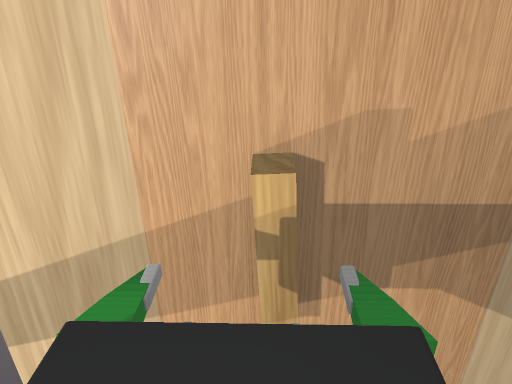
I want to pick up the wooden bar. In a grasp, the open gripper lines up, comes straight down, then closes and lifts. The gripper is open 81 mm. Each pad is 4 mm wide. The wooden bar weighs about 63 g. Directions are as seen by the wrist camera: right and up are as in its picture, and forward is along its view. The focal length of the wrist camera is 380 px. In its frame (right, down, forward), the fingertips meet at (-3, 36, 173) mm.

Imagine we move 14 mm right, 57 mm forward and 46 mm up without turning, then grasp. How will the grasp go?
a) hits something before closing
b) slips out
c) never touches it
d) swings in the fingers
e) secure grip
e

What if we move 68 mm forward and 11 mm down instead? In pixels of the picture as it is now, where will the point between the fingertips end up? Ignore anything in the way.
(251, 265)

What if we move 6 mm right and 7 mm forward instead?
(263, 267)

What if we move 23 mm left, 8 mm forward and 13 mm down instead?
(202, 294)

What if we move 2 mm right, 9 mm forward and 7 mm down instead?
(253, 280)

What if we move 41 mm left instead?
(159, 270)

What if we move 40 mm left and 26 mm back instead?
(145, 284)

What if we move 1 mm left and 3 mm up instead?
(248, 264)

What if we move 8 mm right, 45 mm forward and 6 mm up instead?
(264, 244)
